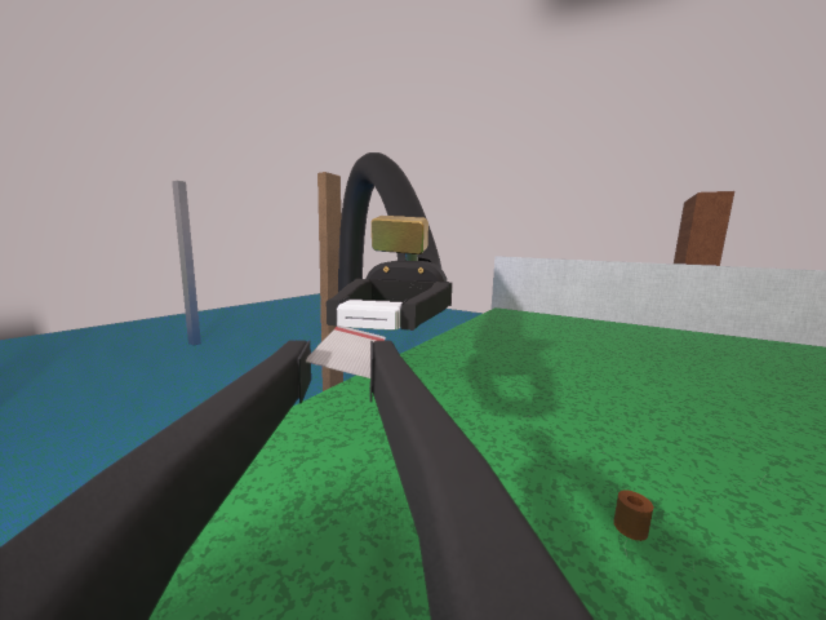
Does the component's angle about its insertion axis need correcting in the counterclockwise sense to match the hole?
Yes.
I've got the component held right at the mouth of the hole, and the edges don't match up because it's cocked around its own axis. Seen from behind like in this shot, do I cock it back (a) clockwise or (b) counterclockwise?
b
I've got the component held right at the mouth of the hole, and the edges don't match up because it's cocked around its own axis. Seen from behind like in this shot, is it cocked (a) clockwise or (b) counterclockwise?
a
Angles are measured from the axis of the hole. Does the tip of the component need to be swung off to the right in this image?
Yes.
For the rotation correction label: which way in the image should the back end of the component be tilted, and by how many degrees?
Left, 9°
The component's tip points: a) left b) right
a
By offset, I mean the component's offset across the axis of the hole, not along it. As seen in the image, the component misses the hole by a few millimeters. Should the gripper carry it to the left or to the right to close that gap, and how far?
To the left, 5.5 mm
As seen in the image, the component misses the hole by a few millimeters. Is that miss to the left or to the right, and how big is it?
To the right, 5.5 mm
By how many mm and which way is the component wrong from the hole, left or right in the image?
5.5 mm right
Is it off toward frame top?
No
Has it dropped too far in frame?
Yes
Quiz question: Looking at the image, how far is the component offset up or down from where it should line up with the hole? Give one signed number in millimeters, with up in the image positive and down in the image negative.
-1.3 mm
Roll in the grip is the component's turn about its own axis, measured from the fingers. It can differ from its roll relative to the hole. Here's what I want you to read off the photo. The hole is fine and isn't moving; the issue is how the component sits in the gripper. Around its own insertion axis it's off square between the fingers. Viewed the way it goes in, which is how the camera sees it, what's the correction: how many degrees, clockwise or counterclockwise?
13 degrees counterclockwise
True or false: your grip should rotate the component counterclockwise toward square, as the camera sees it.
True
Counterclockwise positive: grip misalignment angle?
-13°
